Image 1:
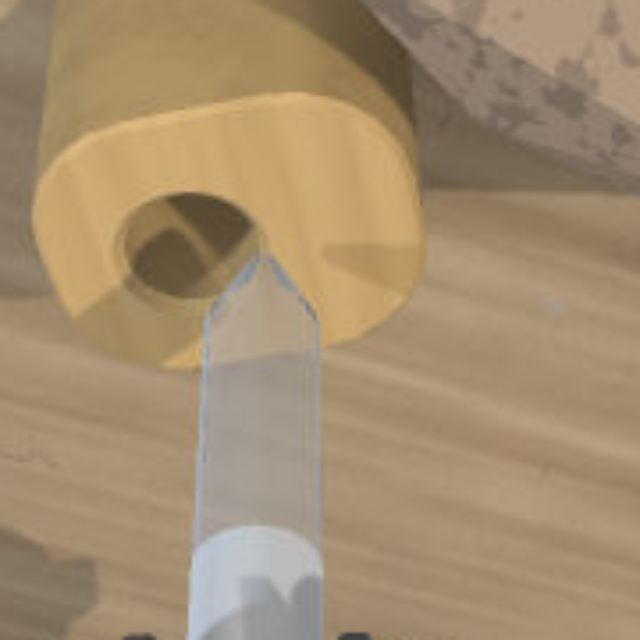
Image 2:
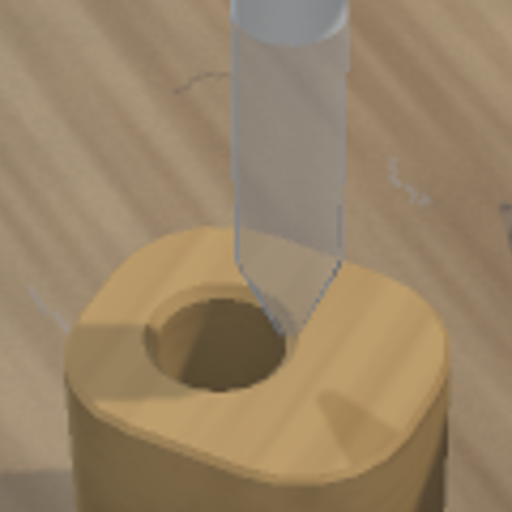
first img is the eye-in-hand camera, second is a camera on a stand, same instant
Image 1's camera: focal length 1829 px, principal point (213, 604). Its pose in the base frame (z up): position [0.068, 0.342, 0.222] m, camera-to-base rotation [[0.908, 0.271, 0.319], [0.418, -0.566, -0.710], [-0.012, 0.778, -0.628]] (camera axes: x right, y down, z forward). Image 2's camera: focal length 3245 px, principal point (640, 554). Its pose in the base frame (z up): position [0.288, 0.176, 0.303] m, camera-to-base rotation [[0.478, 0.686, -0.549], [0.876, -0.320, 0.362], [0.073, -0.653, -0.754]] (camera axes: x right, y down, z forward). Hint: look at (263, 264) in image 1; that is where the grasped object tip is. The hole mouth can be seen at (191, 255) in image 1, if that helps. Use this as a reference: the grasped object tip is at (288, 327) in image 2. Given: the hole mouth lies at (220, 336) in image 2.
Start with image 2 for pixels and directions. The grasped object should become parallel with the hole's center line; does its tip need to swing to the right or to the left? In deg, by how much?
right, 1 degree
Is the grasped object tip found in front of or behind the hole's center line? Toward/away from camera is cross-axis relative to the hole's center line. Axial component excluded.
in front
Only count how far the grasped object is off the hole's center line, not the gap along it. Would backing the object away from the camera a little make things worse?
No
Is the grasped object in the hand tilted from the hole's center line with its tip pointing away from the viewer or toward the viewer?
toward
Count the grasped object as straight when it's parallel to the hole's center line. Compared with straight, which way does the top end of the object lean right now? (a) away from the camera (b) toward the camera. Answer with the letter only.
a
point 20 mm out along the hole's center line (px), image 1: (186, 430)
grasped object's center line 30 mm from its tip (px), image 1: (257, 537)
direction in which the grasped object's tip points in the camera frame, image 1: [0.03, -0.75, 0.66]
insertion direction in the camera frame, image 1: [0.01, -0.78, 0.63]
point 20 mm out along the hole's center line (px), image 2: (214, 161)
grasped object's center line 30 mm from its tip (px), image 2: (289, 41)
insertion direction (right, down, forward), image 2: [-0.07, 0.65, 0.75]
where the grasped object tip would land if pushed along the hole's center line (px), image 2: (289, 355)
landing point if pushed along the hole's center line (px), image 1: (263, 236)
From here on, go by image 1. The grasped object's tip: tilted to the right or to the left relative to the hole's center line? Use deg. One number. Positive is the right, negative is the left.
1
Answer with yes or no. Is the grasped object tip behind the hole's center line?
no
